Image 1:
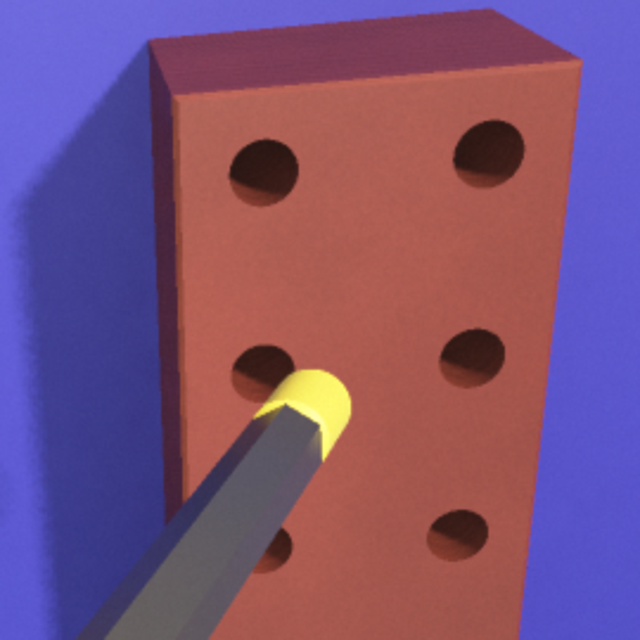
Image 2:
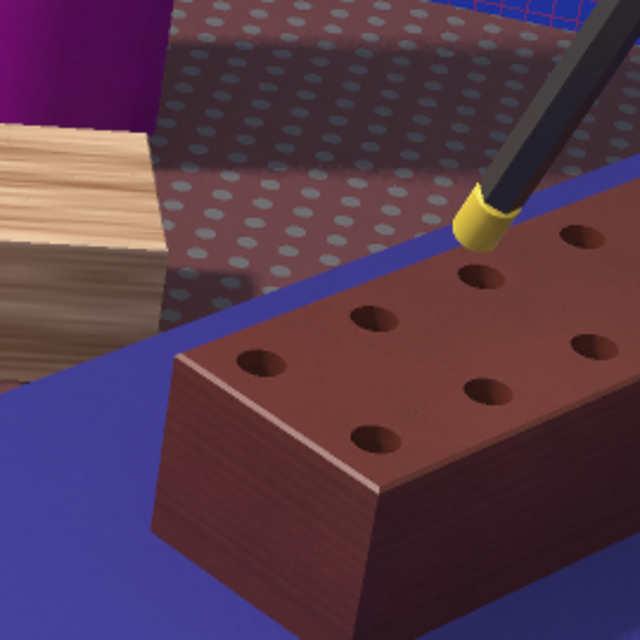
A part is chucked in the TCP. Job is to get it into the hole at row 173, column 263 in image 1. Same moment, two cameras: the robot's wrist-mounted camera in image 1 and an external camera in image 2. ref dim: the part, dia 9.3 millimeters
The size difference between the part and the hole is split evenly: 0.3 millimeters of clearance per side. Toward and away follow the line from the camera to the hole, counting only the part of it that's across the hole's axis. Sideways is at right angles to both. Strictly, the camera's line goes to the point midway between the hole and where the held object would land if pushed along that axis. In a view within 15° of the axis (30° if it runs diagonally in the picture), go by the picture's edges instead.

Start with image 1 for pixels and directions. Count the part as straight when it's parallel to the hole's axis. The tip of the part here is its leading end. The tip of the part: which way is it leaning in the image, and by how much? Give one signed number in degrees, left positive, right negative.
-20.2°
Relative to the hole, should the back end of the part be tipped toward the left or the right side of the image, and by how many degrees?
Toward the right side, 20.2 degrees
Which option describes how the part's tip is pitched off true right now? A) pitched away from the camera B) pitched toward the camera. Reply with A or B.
A
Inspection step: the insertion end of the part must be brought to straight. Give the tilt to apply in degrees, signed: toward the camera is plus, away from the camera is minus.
15.2°
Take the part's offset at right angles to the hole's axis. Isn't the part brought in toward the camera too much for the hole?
No
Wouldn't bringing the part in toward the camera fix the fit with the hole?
Yes
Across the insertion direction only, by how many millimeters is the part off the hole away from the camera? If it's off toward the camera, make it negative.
+16 mm
